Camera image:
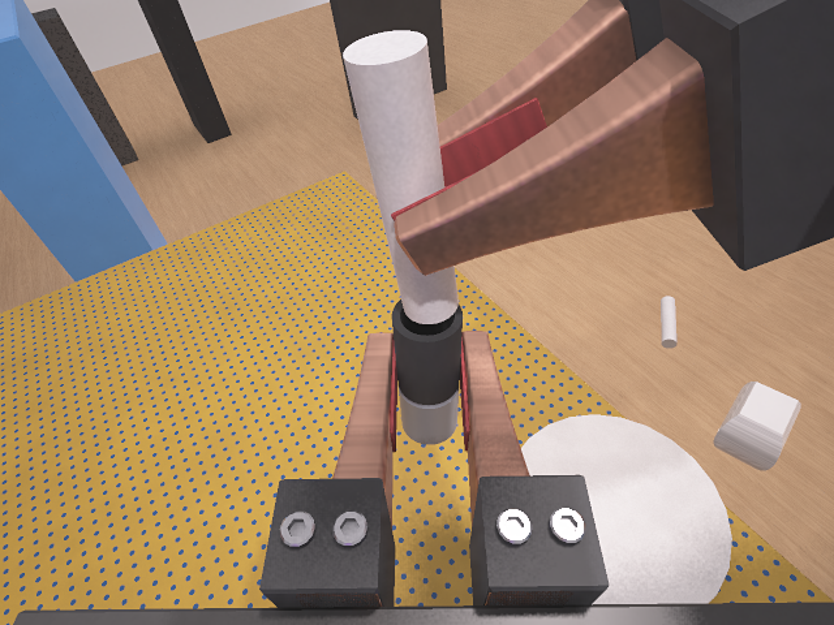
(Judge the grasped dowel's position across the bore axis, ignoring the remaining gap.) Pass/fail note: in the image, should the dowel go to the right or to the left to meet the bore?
To the left

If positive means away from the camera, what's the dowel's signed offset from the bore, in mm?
-1 mm

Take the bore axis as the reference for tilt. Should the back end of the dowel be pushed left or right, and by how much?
Right, 7°

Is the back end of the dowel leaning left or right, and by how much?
Left, 7°

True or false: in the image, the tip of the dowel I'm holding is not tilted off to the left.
True
